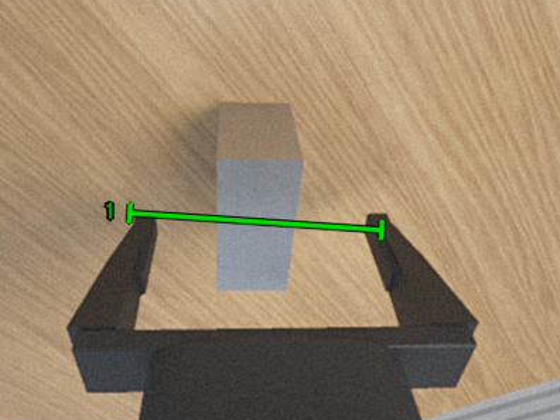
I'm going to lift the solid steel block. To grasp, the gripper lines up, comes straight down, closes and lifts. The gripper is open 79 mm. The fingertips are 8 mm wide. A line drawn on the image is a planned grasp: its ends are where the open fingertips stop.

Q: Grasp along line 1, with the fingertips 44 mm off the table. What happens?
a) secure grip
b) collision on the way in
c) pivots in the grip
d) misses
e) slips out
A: d
